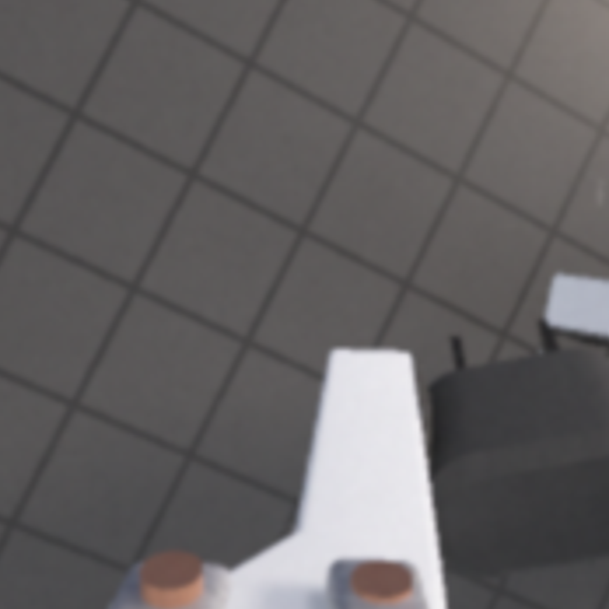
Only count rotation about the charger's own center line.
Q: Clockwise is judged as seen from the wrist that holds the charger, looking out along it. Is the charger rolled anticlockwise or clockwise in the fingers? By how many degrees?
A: 15° anticlockwise
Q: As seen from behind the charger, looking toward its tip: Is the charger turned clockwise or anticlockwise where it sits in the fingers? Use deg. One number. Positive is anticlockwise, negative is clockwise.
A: 15
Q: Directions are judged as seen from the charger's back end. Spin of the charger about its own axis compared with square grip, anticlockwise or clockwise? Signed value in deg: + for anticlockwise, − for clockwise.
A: 15
